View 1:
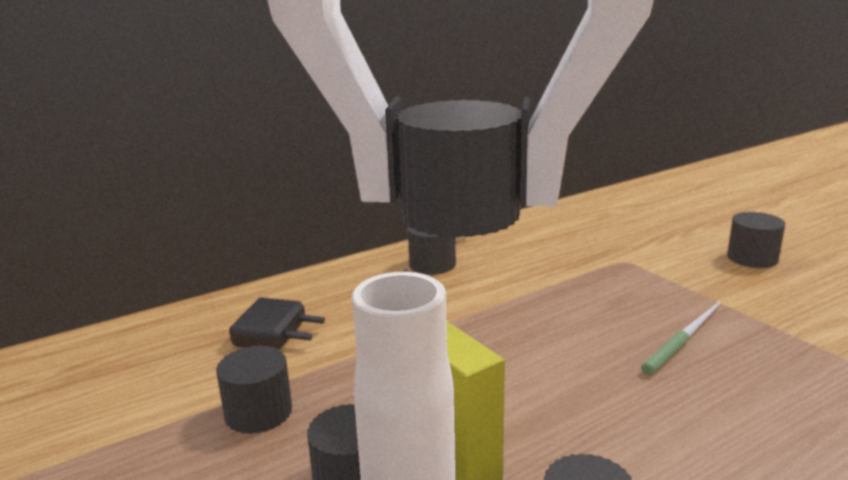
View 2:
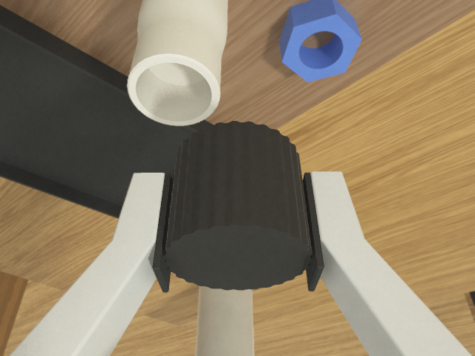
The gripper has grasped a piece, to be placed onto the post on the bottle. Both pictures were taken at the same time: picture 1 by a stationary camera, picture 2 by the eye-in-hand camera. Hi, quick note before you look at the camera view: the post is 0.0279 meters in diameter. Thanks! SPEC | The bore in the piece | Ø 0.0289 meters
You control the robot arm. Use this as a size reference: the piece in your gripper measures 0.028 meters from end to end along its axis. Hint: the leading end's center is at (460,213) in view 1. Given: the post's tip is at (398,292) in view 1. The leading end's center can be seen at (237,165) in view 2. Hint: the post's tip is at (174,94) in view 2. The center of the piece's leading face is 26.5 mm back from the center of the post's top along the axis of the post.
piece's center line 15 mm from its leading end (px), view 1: (459,161)
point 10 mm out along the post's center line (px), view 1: (397,261)
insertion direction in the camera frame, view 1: [0.03, 0.92, 0.40]
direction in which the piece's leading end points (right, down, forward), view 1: [0.03, 0.92, 0.40]
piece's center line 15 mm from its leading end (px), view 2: (237,213)
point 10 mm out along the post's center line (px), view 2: (170,117)
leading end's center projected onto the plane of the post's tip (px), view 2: (236,98)
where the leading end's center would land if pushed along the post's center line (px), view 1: (461,298)
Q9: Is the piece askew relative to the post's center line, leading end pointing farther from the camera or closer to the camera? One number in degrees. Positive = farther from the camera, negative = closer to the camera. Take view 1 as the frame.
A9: 0
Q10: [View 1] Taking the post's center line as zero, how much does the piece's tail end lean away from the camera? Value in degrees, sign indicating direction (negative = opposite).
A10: 0
